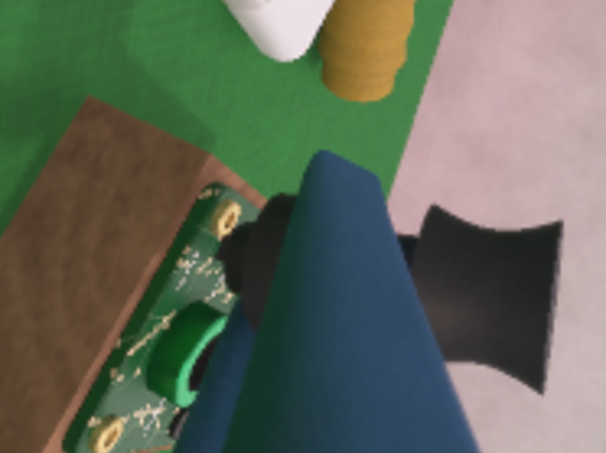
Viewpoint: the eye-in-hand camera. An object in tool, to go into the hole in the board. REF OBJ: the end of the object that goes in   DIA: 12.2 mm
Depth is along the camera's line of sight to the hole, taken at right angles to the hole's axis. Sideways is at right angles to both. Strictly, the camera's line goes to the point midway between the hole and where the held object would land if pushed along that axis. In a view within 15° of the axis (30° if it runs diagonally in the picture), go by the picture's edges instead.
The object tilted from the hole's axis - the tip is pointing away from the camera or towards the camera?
Away
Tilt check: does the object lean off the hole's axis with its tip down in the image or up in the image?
Down
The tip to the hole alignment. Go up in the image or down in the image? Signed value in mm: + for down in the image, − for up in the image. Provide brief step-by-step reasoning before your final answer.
Tip at [240, 257], hole at [207, 361]
Gap along the axis ≈ 4.6 mm
Pushed straight in, it lands at [217, 245]
Its miss has a component of 107.0 px up in the image
Scale that way ≈ 5.8 px/mm
Offset = 107.0 / 5.8 = 18.4 mm
Answer: +18.4
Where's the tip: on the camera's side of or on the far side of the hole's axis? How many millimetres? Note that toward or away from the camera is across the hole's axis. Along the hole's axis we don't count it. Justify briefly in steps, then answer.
Tip at [240, 257], hole at [207, 361]
Gap along the axis ≈ 4.6 mm
Pushed straight in, it lands at [217, 245]
Its miss has a component of 48.5 px towards the camera
Scale that way ≈ 1.93 px/mm
Offset = 48.5 / 1.93 = 25.1 mm
Answer: Camera's side, 25.1 mm
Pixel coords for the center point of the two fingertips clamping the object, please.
[302, 250]
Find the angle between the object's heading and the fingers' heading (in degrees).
72 deg
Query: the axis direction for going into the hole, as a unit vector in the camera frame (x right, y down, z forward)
[-0.88, -0.39, 0.25]
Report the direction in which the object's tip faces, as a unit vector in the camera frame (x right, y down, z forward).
[-0.96, -0.10, 0.27]
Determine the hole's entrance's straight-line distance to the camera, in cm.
15.7 cm
